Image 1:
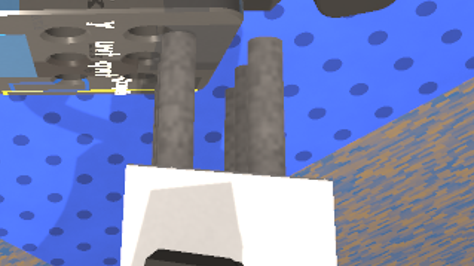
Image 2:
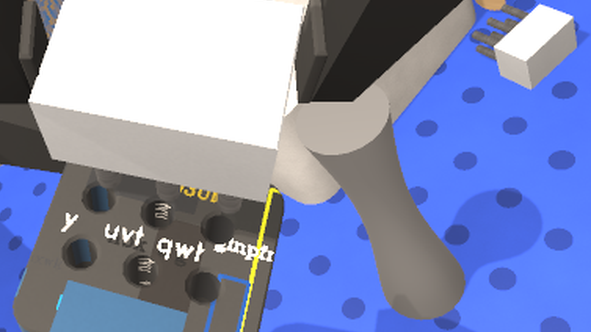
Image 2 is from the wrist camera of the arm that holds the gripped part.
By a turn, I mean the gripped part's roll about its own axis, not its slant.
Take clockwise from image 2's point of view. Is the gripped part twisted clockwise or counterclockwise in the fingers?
clockwise
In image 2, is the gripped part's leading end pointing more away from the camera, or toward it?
away
